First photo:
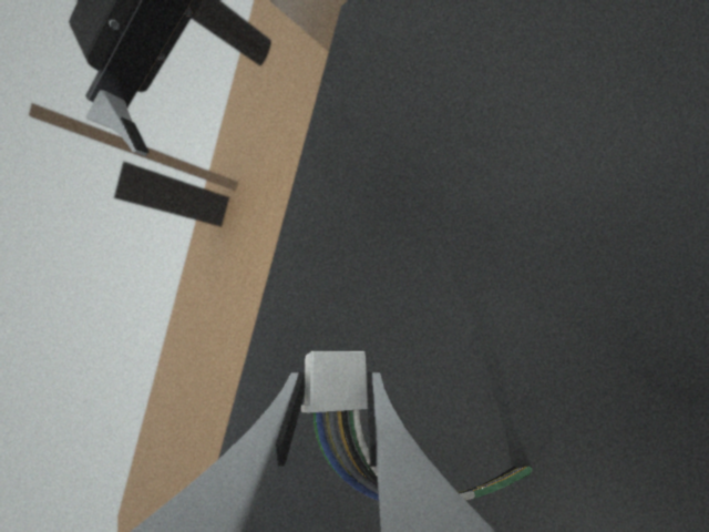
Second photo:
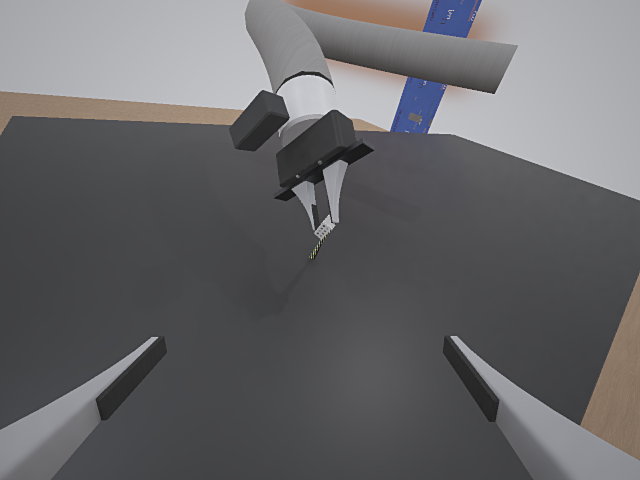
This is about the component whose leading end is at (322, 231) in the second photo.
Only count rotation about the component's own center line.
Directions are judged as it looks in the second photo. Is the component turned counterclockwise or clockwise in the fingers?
counterclockwise

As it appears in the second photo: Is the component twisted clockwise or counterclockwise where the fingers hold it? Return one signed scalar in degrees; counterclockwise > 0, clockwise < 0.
21
